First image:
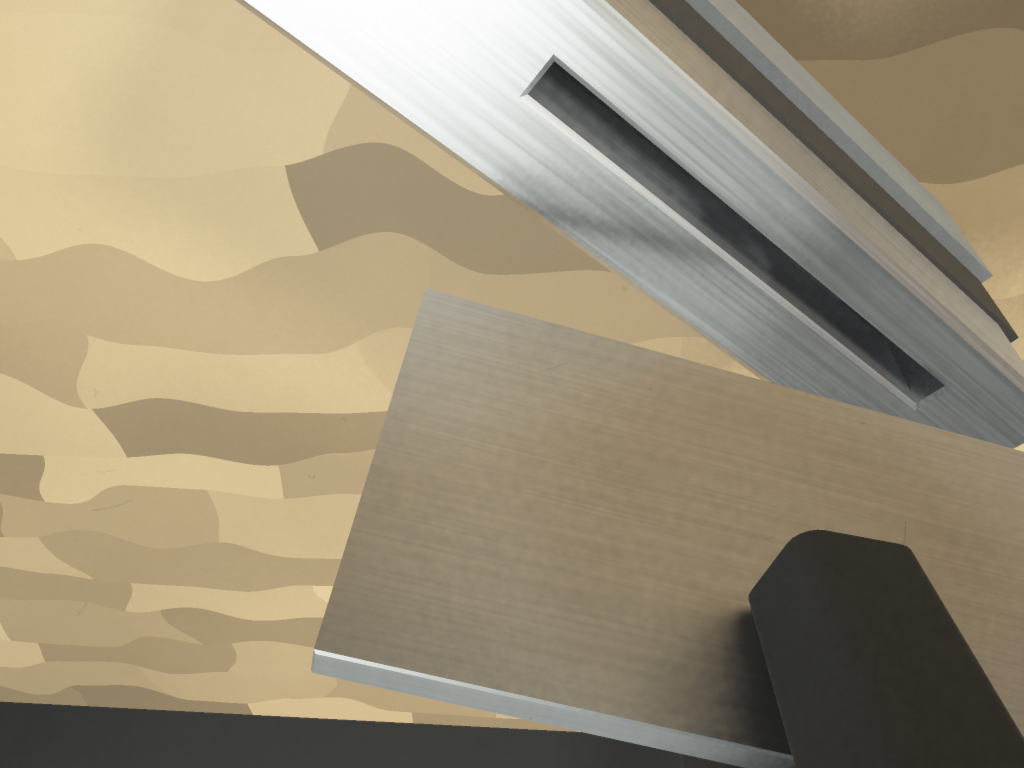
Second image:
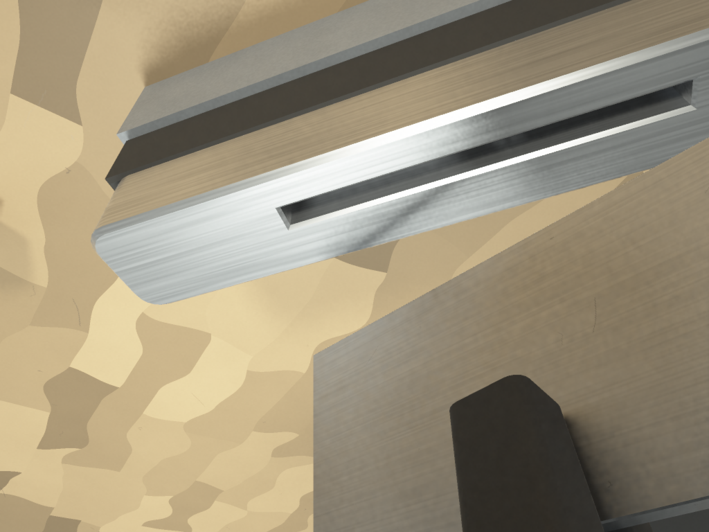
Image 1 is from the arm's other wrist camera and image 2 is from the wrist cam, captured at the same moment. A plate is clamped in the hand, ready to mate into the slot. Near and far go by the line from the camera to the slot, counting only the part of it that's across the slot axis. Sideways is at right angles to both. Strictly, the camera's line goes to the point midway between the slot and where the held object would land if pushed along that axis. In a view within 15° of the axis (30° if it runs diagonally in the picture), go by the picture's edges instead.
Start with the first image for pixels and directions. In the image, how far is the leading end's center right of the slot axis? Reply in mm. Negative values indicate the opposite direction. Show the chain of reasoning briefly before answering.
Leading end at [750, 390], slot at [764, 261]
Gap along the axis ≈ 21.0 mm
Pushed straight in, it lands at [720, 274]
Its miss has a component of 45.9 px left
Scale that way ≈ 8.59 px/mm
Offset = 45.9 / 8.59 = 5.3 mm
Answer: -5.3

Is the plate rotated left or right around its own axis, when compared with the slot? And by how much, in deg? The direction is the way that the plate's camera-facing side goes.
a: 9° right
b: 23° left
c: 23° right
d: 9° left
b

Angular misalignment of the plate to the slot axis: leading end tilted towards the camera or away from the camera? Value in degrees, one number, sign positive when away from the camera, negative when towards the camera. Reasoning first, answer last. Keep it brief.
Leading end at [750, 390]
10 mm back along its center line: [759, 467]
If it were straight, that would be at [769, 462]
The difference has a component of 3.1 px away from the camera
At about 6.97 px/mm, that's 3.1 / 6.97 = 0.4 mm
Its back end leans asin(0.4 / 10) = 2° that way, so its leading end points towards the camera
Answer: -2

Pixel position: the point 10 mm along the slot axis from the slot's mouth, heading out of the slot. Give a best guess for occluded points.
[781, 311]

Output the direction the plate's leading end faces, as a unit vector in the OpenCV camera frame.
[0.12, -0.73, 0.67]

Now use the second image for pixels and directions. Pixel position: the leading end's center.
[485, 269]

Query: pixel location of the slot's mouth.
[472, 161]

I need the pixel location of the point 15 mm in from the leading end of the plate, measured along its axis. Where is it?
[509, 356]

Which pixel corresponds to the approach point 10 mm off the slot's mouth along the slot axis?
[483, 196]

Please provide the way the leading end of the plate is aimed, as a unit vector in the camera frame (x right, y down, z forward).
[-0.05, -0.76, 0.65]

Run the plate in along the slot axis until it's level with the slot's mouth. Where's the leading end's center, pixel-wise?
[462, 187]
